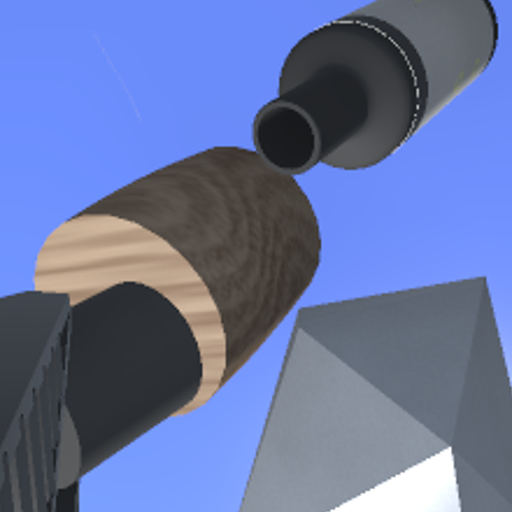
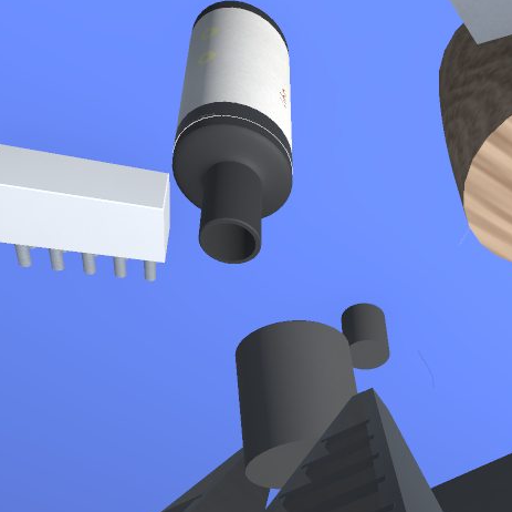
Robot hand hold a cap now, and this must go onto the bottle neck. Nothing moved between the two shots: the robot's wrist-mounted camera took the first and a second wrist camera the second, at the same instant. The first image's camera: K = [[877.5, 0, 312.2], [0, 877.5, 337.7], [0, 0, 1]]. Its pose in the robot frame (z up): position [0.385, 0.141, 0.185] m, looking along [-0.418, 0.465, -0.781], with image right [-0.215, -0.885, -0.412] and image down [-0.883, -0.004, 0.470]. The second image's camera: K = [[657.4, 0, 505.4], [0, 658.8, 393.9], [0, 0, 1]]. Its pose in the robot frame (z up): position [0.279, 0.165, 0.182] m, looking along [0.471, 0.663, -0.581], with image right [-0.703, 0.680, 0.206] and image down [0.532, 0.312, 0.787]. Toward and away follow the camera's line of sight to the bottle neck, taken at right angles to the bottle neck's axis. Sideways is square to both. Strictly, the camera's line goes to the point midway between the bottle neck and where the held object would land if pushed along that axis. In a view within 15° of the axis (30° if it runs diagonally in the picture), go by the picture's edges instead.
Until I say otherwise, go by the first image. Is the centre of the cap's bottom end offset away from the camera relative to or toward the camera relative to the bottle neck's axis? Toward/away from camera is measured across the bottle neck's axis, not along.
Away
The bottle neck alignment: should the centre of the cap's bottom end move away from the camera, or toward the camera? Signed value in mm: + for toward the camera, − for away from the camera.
10
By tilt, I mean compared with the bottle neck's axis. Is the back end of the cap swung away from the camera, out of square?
Yes
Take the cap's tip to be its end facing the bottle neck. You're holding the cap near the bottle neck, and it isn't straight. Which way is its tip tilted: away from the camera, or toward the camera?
toward
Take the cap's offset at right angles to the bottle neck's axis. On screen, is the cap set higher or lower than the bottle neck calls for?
lower
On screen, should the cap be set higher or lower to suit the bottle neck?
higher
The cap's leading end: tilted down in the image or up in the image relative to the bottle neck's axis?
Down
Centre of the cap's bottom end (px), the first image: (150, 345)
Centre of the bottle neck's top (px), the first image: (285, 138)
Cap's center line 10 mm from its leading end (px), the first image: (88, 382)
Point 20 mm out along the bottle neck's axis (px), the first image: (215, 185)
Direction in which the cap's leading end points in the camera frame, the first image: [0.55, -0.40, 0.73]
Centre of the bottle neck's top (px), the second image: (230, 242)
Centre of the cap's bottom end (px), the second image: (293, 351)
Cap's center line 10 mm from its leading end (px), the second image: (301, 408)
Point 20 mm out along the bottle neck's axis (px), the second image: (226, 318)
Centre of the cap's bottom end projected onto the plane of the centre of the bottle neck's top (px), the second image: (290, 203)
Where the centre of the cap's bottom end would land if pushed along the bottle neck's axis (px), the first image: (283, 231)
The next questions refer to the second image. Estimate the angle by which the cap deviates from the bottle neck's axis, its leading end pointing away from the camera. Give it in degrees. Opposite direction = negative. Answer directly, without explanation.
-8
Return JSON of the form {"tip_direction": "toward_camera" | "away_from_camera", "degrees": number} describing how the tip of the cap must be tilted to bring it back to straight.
{"tip_direction": "away_from_camera", "degrees": 8}
